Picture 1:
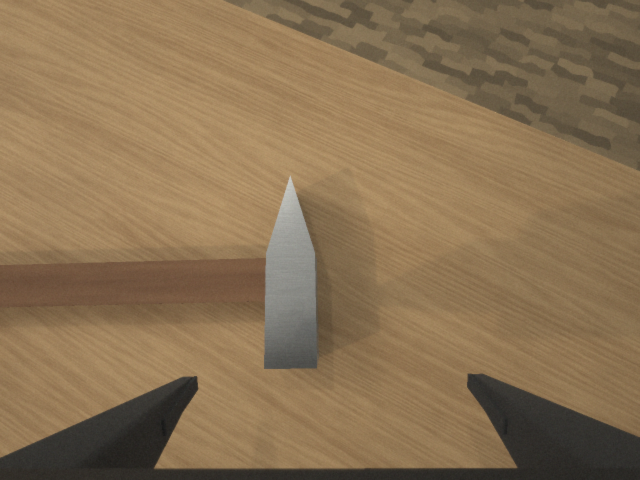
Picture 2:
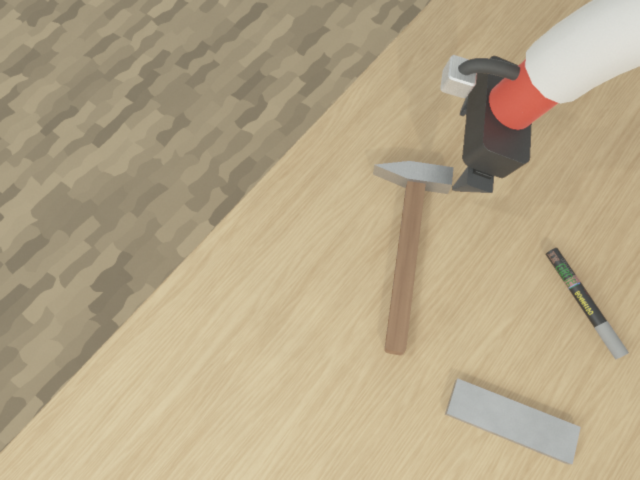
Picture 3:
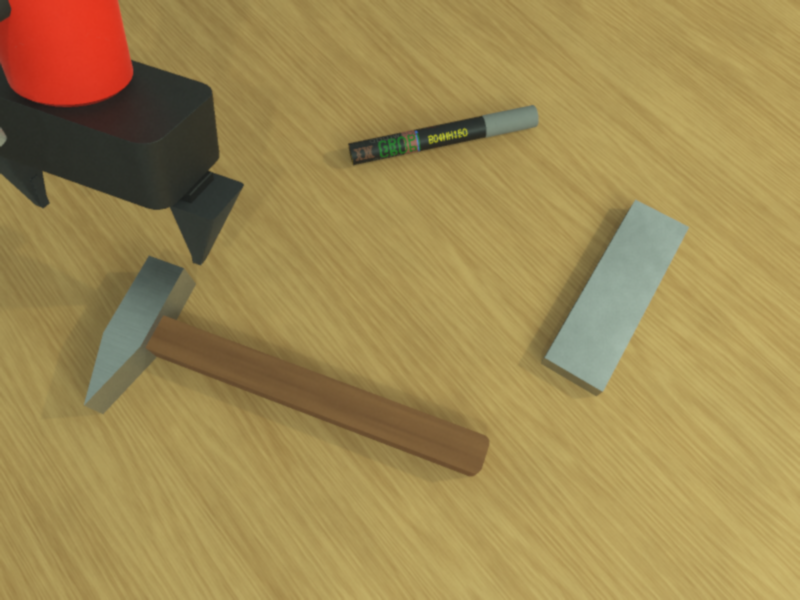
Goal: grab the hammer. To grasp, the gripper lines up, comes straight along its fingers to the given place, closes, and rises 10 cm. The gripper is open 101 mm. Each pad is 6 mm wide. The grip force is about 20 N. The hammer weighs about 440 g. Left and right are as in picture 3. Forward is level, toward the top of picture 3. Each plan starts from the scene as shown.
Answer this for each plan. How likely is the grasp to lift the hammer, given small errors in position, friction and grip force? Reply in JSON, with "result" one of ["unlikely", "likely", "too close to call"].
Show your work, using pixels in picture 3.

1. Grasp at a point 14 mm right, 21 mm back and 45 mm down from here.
Open fingertips: (97, 269) and (234, 321)
Their height above the table: 9 mm
Way in: clear.
The fingers overlap it by 18 mm from their tips.
Width at the pads: 25 mm
Once gripped, the pads press on it head-on.
Weight: about 440 g
Center of mass: (164, 332)
The pads can hold that.
Answer: {"result": "likely"}

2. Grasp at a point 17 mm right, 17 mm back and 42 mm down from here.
Open fingertips: (100, 260) and (238, 312)
Their height above the table: 13 mm
Way in: clear.
The fingers overlap it by 15 mm from their tips.
Width at the pads: 25 mm
Once gripped, the pads press on it head-on.
Weight: about 440 g
Center of mass: (164, 332)
The pads can hold that.
Answer: {"result": "likely"}

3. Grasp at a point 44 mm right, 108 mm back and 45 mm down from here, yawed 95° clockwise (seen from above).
Open fingertips: (144, 508) and (238, 356)
Their height above the table: 9 mm
Way in: a finger hits the hammer at (244, 354).
Answer: {"result": "unlikely"}

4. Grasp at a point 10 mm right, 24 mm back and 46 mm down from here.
Open fingertips: (91, 274) and (228, 325)
Their height above the table: 8 mm
Way in: clear.
The fingers overlap it by 19 mm from their tips.
Width at the pads: 25 mm
Once gripped, the pads press on it head-on.
Weight: about 440 g
Center of mass: (164, 332)
The pads can hold that.
Answer: {"result": "likely"}
